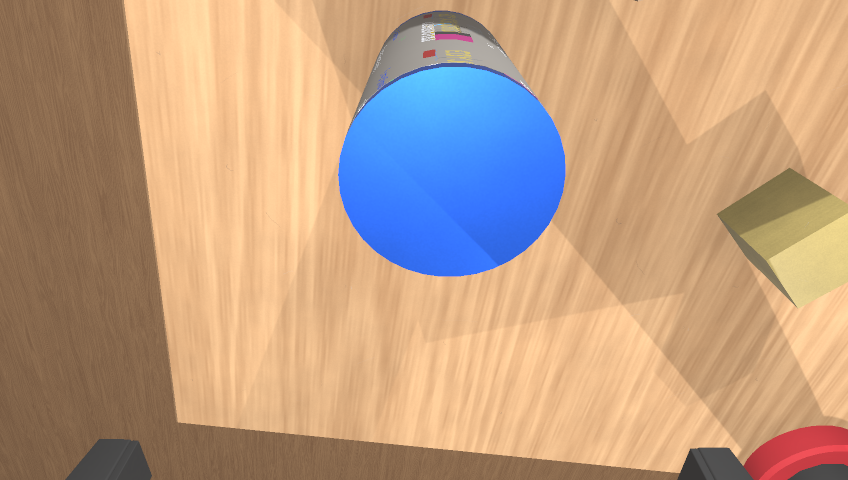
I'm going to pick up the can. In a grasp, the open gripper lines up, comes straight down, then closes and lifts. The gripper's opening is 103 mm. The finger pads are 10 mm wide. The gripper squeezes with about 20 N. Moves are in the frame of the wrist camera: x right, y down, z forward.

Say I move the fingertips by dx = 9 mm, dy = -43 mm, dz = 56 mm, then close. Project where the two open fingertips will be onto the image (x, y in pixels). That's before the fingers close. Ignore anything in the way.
[278, 234] and [620, 240]

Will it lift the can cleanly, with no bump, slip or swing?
No
